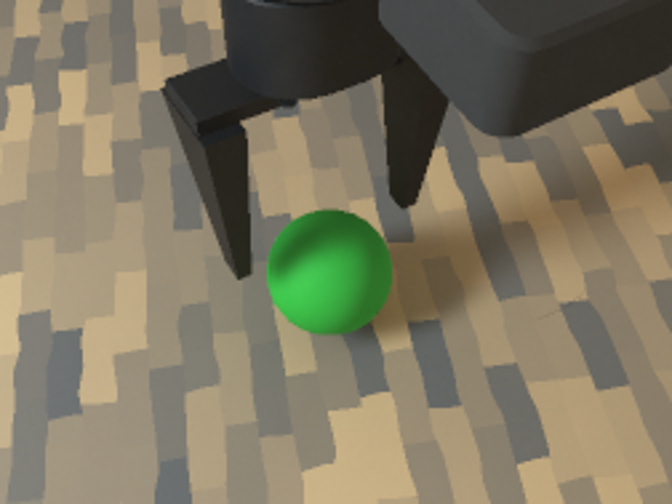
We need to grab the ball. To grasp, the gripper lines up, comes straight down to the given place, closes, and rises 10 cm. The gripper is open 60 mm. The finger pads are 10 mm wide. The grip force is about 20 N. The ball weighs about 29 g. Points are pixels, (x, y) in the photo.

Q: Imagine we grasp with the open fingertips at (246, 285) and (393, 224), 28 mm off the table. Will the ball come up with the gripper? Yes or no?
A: Yes
